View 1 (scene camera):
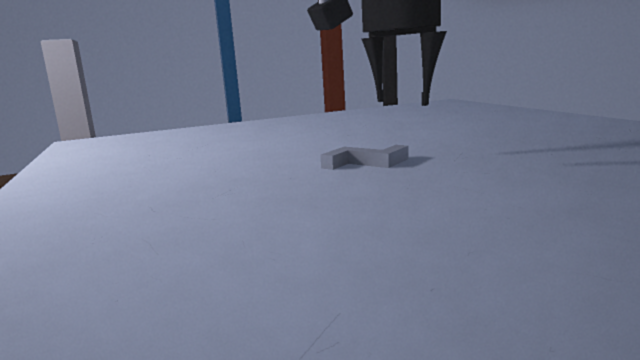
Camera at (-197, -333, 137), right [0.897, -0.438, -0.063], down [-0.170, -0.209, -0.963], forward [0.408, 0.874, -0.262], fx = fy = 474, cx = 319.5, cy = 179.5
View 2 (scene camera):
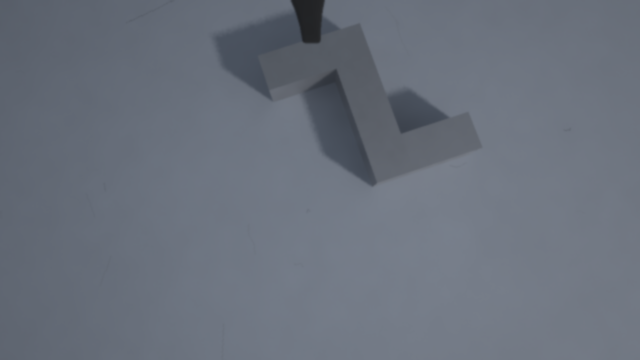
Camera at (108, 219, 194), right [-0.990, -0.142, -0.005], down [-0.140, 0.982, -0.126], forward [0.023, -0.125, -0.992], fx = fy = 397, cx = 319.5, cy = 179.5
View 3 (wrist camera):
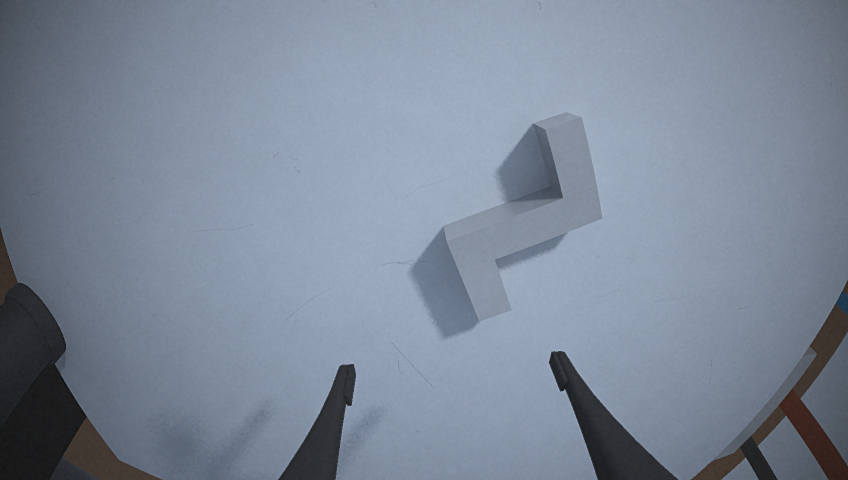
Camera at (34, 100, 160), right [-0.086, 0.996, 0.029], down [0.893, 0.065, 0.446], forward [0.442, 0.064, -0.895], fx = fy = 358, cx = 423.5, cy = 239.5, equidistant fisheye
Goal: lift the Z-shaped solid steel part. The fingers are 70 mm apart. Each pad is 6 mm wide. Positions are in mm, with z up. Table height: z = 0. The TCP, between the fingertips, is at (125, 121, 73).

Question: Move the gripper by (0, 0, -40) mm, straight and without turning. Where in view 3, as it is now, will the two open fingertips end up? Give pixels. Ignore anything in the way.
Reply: (366, 303) and (523, 295)

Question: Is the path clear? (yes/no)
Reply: yes
